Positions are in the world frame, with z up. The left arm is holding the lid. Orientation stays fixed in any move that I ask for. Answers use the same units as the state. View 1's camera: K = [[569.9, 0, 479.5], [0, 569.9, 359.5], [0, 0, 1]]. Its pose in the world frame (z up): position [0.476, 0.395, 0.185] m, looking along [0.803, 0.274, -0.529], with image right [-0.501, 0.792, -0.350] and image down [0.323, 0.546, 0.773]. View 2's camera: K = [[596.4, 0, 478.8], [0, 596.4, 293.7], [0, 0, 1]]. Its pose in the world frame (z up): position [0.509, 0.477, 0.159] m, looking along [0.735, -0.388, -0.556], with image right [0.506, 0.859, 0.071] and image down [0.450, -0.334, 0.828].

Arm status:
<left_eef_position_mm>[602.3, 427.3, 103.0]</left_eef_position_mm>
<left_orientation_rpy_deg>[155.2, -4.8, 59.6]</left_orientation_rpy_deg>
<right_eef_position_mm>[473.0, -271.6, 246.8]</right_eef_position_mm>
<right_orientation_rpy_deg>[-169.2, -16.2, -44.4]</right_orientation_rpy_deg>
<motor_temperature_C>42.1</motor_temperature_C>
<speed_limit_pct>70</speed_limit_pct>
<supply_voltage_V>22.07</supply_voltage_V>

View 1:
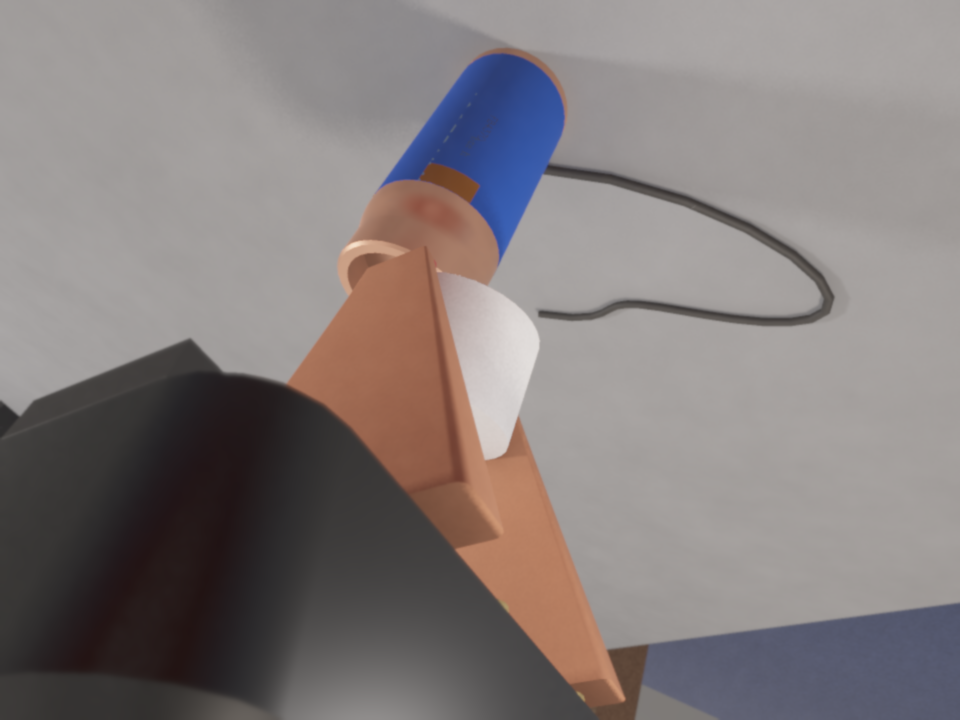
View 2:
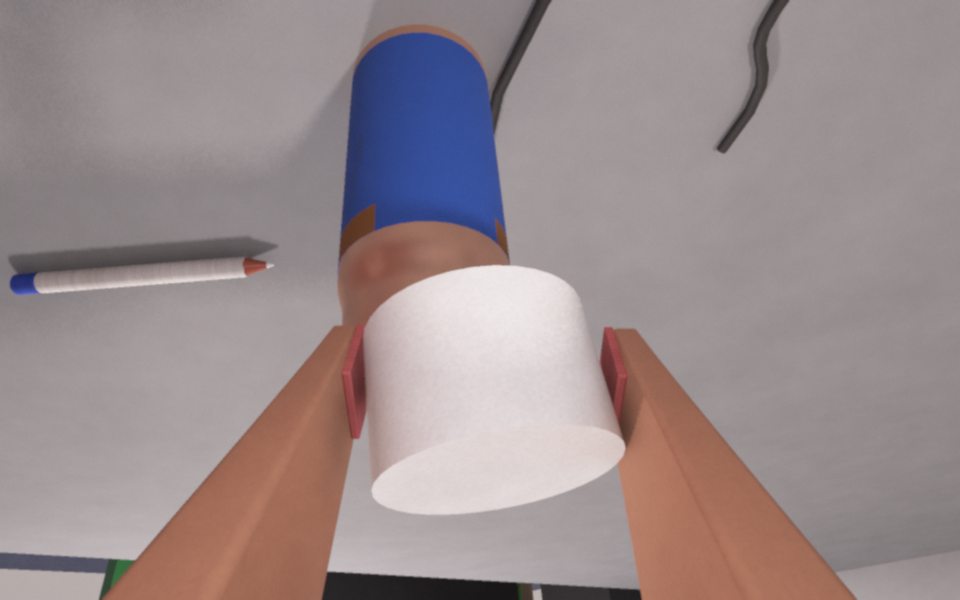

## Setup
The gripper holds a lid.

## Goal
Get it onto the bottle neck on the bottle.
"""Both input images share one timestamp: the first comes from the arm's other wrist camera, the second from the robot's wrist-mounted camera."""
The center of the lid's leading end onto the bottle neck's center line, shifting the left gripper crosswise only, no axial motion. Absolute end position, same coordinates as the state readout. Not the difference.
[610.8, 410.3, 103.0]
